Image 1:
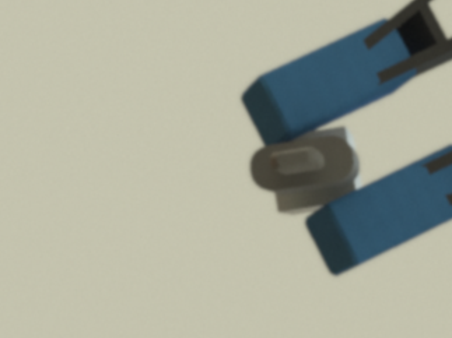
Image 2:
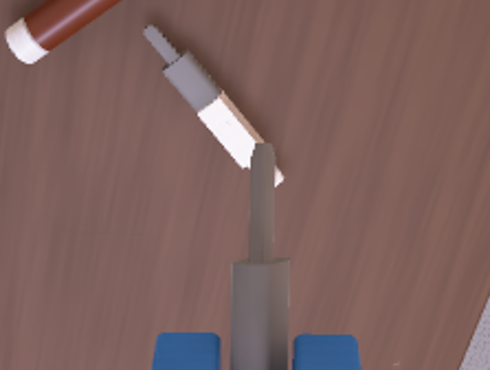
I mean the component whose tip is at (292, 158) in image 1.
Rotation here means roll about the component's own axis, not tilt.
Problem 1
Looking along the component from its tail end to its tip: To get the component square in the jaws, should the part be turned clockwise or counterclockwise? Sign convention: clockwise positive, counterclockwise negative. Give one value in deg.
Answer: 18
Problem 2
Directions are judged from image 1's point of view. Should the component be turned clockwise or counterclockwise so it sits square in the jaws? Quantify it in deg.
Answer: counterclockwise, 18 degrees
